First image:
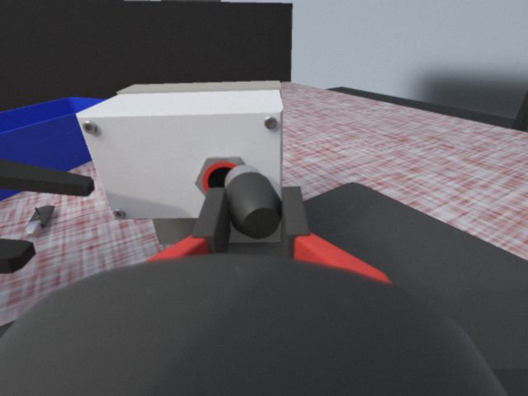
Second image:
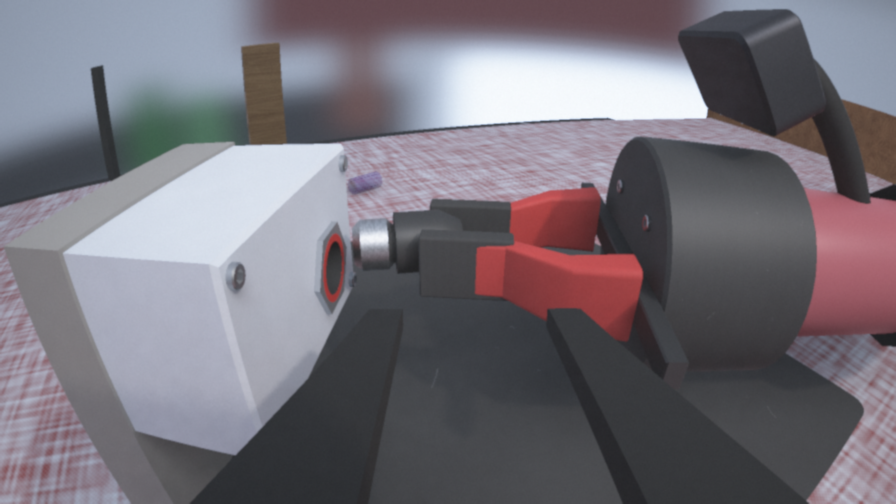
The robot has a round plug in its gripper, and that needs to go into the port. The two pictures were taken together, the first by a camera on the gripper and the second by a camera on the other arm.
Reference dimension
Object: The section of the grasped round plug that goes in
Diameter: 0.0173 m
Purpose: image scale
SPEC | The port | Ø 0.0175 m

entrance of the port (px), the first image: (225, 183)
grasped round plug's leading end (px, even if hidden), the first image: (242, 179)
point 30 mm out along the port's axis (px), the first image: (216, 219)
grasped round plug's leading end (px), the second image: (353, 245)
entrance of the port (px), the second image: (334, 267)
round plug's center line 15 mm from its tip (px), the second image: (398, 242)
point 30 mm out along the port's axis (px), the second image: (426, 272)
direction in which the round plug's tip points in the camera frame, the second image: [-0.99, 0.07, -0.15]
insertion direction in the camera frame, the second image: [-1.00, -0.05, 0.07]
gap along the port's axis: 4 mm
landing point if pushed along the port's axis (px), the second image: (340, 245)
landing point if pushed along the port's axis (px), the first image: (243, 175)
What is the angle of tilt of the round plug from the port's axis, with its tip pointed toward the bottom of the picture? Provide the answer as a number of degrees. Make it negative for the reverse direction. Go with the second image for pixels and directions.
6.9
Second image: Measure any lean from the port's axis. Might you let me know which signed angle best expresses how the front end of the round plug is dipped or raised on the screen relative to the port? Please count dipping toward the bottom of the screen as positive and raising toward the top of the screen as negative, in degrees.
+6.9°
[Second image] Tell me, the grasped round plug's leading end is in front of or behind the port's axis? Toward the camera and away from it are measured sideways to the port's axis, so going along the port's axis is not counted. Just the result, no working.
behind
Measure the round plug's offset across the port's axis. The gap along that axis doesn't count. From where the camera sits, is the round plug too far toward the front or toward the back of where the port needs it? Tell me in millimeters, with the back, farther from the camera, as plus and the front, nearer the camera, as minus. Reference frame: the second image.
+6 mm
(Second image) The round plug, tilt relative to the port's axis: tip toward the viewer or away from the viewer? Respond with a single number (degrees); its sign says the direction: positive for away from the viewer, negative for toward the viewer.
-12.9
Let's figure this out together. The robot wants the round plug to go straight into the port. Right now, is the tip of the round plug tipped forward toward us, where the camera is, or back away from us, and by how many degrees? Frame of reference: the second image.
Forward toward us, 12.9 degrees.
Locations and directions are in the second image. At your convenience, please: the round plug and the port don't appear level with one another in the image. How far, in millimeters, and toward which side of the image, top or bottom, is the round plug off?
Toward the top, 8 mm
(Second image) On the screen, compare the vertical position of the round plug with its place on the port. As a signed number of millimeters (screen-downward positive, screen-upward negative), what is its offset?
-8 mm
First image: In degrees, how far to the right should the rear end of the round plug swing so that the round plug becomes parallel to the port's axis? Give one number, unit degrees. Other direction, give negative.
-14.1
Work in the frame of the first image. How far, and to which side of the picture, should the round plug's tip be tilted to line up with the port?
14.1° to the right
